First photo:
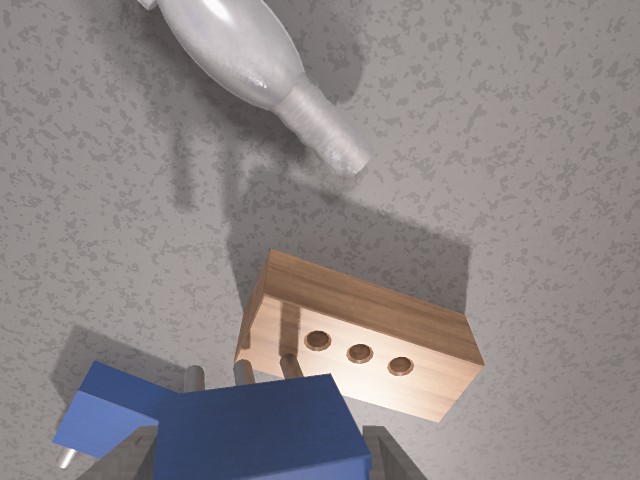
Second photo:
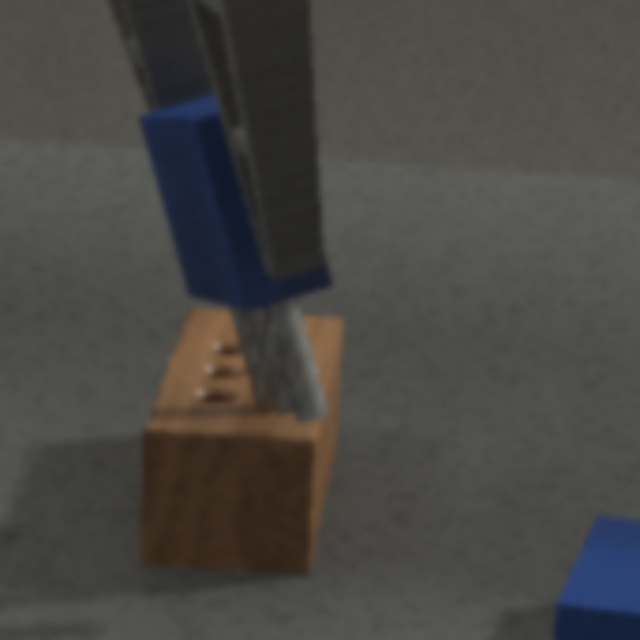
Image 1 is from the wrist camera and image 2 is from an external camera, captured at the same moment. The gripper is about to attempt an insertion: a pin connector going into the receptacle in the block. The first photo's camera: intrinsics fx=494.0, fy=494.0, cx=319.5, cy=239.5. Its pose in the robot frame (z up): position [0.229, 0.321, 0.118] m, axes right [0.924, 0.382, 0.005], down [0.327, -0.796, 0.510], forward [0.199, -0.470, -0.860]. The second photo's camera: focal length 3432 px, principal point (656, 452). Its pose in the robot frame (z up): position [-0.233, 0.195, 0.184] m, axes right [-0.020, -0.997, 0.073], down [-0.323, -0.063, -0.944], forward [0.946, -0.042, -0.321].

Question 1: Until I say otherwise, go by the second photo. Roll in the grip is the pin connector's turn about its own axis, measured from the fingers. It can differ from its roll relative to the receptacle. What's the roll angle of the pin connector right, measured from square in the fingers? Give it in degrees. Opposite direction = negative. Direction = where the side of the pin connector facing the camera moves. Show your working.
Across its tip, its midline runs from (278, 414) to (305, 406)
Square in the fingers, that would run from (278, 414) to (305, 406)
So it's rolled about 0°
Answer: 0
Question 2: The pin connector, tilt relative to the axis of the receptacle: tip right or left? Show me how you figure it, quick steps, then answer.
Tip at (292, 410)
30 mm back along its center line: (237, 212)
If it were straight, that would be at (300, 211)
The difference has a component of 63.0 px left
At about 6.97 px/mm, that's 63.0 / 6.97 = 9.0 mm
Its rear end leans asin(9.0 / 30) = 17° that way, so its tip points right
Answer: Right
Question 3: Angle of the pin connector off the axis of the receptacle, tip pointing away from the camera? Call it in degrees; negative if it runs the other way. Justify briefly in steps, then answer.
If it were straight, the pin connector would be seen about 72° from end-on
It's seen about 81° from end-on
Its rear end leans 81 - 72 = 9° farther from the camera, so its tip points closer to the camera
Answer: -9
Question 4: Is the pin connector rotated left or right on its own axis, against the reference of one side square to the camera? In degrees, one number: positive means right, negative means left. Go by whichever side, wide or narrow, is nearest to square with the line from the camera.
12
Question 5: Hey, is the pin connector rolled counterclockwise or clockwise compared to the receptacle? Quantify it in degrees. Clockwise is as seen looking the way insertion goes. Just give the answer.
Counterclockwise, 21°
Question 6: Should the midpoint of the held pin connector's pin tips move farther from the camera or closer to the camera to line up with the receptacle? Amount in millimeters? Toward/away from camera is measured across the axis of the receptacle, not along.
Farther, 28.7 mm
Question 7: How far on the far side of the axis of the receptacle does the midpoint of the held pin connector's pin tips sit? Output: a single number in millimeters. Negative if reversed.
-28.7
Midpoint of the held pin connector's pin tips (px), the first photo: (242, 367)
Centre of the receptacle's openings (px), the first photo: (359, 354)
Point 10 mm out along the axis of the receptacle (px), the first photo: (362, 382)
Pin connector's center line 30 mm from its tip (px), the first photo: (257, 444)
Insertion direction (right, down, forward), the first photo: [0.00, -0.51, 0.86]
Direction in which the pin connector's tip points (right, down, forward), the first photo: [-0.24, -0.27, 0.93]
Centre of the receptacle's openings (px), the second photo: (224, 371)
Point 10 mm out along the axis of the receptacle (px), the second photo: (226, 309)
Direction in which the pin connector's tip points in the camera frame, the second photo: [0.25, 0.95, 0.19]
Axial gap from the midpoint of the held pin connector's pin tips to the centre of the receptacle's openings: 3.7 mm
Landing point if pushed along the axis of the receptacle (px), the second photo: (291, 434)
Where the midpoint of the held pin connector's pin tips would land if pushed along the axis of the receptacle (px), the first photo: (244, 357)
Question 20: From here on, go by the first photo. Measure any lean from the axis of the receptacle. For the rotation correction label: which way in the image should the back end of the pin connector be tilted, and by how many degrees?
Left, 13°
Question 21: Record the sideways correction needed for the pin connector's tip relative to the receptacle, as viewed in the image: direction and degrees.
Right, 13°
